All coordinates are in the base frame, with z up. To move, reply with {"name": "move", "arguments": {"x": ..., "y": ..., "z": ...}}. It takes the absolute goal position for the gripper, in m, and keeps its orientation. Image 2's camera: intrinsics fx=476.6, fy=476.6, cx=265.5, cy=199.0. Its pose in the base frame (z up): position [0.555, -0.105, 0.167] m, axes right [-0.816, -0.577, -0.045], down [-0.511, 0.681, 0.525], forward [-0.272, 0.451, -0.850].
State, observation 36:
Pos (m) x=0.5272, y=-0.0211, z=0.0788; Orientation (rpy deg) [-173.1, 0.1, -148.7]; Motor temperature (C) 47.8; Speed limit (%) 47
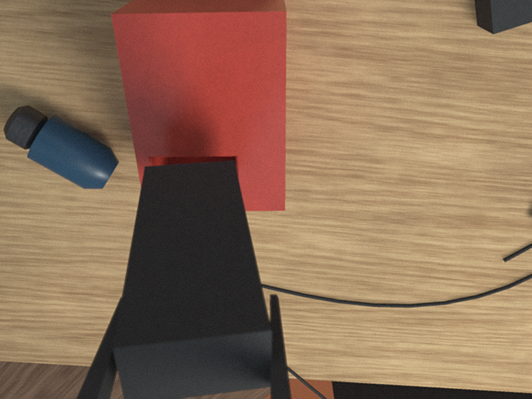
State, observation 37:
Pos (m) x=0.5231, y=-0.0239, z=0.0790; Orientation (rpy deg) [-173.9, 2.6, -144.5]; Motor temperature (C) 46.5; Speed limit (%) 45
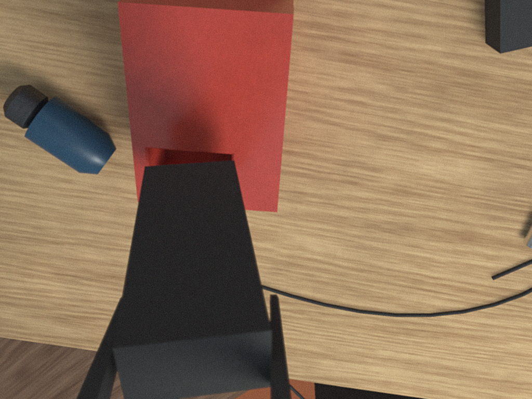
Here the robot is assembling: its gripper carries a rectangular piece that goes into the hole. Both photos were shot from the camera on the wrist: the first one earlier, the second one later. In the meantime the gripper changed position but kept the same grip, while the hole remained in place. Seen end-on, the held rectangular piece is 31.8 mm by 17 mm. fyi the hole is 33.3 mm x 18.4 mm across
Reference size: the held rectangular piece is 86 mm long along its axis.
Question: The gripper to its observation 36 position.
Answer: {"name": "move", "arguments": {"x": 0.5272, "y": -0.0211, "z": 0.0788}}
